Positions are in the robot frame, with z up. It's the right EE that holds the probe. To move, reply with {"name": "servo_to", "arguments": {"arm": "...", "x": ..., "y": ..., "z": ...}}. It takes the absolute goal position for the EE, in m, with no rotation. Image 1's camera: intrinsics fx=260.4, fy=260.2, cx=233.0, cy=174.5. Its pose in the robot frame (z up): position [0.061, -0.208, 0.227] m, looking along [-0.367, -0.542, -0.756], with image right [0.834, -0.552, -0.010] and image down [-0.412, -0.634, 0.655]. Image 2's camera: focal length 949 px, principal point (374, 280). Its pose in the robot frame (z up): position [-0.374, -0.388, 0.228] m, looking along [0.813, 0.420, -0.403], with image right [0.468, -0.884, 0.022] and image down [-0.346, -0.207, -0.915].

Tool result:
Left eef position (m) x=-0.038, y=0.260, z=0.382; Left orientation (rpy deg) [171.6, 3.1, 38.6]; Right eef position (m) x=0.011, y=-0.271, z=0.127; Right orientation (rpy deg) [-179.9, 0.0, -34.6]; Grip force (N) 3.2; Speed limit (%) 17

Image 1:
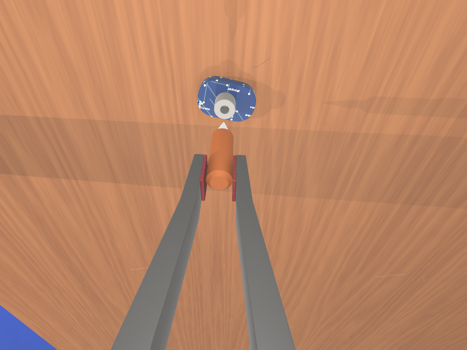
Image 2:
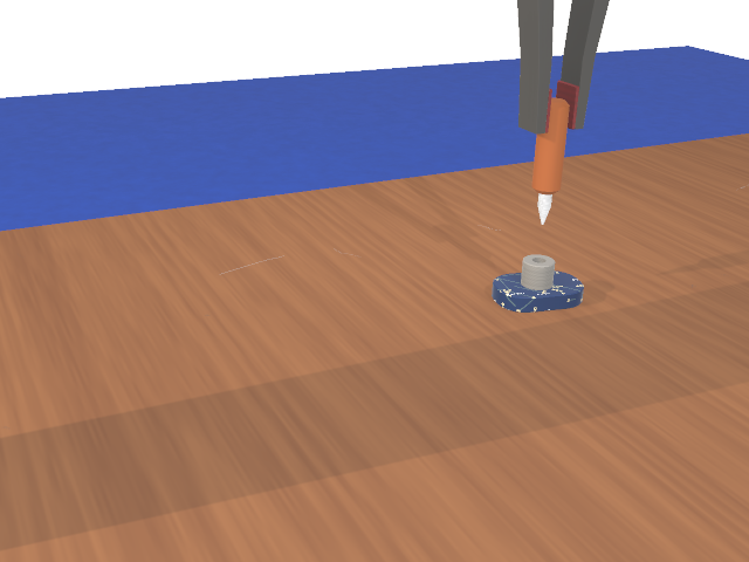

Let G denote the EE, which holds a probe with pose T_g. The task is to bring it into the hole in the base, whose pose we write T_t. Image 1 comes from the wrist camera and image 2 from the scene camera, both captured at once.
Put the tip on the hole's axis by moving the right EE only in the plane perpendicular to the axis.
{"name": "servo_to", "arguments": {"arm": "right", "x": 0.011, "y": -0.271, "z": 0.127}}

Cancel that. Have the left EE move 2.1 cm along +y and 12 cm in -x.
{"name": "servo_to", "arguments": {"arm": "left", "x": -0.158, "y": 0.281, "z": 0.382}}
